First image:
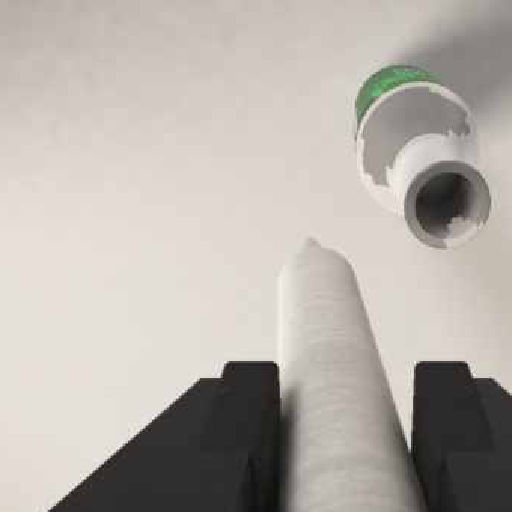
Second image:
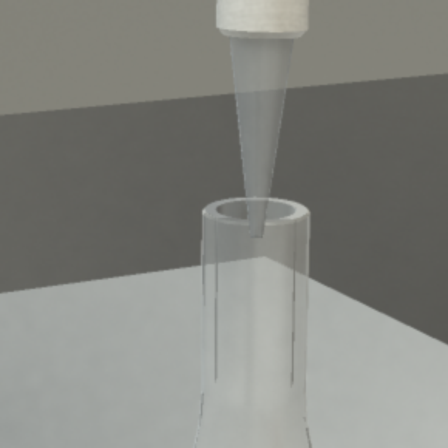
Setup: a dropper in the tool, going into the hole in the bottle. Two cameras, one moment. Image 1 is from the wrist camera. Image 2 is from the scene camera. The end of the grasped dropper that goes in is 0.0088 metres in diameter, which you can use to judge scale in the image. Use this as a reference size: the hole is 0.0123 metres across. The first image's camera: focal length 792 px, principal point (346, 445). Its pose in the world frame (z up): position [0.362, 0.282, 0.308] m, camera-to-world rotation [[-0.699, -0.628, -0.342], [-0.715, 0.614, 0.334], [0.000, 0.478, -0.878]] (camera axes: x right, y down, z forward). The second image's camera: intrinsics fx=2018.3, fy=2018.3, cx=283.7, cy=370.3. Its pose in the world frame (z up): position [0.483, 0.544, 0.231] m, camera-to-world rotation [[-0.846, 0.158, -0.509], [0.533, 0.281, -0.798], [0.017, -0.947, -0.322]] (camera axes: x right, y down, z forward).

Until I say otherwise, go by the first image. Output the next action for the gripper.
Tilt the dropper's tail end 4.4° left, pivoting on its tip. Move the dropper 25.7 mm right and 5.9 mm up in the image. Then slide it straight in.
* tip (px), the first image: (310, 241)
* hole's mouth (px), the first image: (447, 206)
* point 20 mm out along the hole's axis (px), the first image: (461, 232)
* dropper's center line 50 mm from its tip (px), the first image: (324, 334)
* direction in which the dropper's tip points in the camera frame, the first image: [-0.08, -0.47, 0.88]
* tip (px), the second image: (256, 237)
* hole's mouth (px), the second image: (256, 209)
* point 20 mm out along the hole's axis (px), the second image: (257, 78)
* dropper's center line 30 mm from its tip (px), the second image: (262, 18)
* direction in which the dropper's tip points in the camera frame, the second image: [-0.03, 0.97, 0.25]
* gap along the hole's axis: 2.8 mm
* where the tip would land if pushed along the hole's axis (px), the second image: (256, 256)
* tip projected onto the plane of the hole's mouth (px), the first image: (311, 237)
